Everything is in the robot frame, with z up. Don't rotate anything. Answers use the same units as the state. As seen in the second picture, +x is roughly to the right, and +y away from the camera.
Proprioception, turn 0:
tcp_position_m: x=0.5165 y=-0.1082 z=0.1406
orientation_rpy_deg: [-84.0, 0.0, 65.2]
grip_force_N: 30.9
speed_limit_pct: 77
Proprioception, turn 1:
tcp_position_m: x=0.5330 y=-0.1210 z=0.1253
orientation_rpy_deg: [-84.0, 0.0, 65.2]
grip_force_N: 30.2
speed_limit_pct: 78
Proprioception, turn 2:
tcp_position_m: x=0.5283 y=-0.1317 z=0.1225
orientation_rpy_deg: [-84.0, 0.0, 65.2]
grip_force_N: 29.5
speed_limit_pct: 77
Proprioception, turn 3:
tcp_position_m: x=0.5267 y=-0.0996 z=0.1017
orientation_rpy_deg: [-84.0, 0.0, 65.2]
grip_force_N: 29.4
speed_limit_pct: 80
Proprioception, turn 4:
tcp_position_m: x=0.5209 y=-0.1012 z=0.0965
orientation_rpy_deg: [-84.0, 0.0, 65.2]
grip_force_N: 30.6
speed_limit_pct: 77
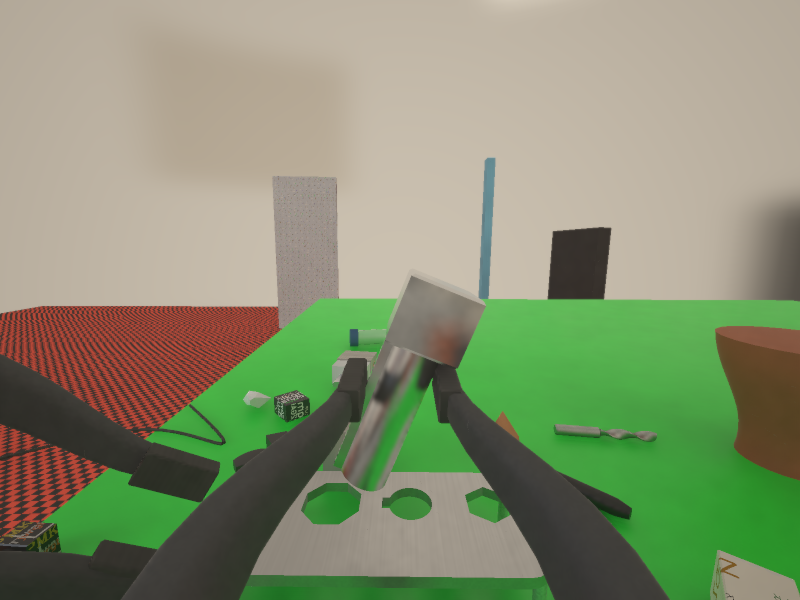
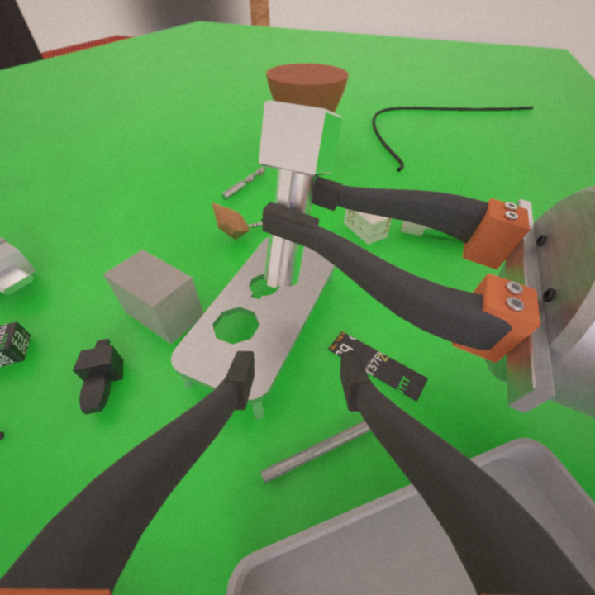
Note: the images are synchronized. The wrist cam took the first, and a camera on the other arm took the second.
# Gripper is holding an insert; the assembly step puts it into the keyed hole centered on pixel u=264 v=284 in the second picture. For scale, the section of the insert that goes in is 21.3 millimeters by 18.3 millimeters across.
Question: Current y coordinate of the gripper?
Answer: -0.1012
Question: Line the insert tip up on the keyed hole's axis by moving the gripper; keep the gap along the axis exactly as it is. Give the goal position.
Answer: x=0.5087 y=-0.0748 z=0.0965
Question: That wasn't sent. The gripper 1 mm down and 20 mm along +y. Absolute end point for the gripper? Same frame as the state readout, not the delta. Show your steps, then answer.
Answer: Now at x=0.5209 y=-0.1012 z=0.0965
Move by x=0.0000 y=0.0200 z=-0.0010
x: 0.5209 + 0.0000 = 0.5209
y: -0.1012 + 0.0200 = -0.0812
z: 0.0965 - 0.0010 = 0.0955
So: x=0.5209 y=-0.0812 z=0.0955
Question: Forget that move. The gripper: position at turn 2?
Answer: x=0.5283 y=-0.1317 z=0.1225
